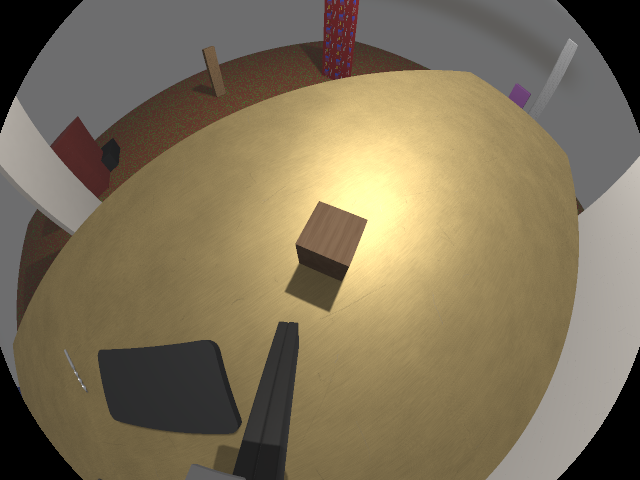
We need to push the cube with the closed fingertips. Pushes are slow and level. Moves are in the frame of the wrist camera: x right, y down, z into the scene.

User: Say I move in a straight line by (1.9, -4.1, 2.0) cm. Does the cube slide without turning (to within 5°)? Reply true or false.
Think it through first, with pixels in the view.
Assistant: The push goes from (289, 333) to (320, 264).
In the view, it goes mostly up.
The center of mass is at (331, 243). Projected to the push's height, it's at (330, 248).
The push's line passes through the center of mass.
Pushing up, through the center of mass, slides it with almost no turn.
Answer: true

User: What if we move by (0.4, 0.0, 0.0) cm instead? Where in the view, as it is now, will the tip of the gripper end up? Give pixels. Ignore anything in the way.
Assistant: (295, 333)

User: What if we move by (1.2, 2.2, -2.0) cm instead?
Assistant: (307, 382)

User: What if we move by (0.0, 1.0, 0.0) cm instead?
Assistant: (290, 347)
